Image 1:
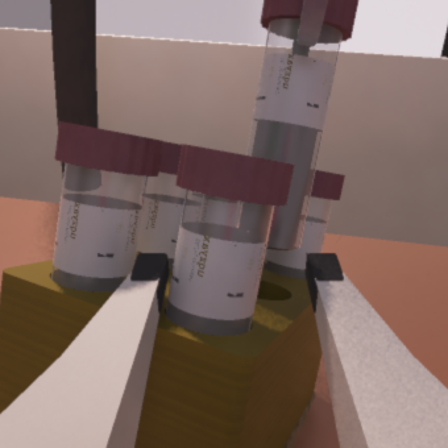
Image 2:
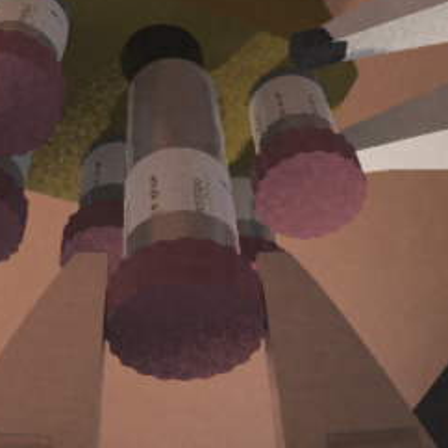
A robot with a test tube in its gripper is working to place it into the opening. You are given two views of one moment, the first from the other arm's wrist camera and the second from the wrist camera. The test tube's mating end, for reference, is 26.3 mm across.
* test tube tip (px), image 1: (265, 242)
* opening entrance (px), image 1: (258, 288)
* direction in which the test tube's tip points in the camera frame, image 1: [-0.17, 0.97, 0.16]
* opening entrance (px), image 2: (162, 61)
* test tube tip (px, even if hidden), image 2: (172, 94)
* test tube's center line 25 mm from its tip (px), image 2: (175, 143)
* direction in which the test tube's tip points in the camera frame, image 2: [-0.02, -0.66, 0.75]
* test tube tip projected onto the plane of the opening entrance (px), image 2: (171, 63)
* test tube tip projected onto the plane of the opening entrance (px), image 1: (256, 290)
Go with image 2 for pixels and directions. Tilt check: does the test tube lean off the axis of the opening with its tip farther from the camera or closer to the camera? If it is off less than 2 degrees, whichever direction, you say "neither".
neither
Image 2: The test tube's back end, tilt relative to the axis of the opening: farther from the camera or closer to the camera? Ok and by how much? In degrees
1 degree farther
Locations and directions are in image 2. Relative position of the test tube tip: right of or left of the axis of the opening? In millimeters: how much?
3.0 mm right
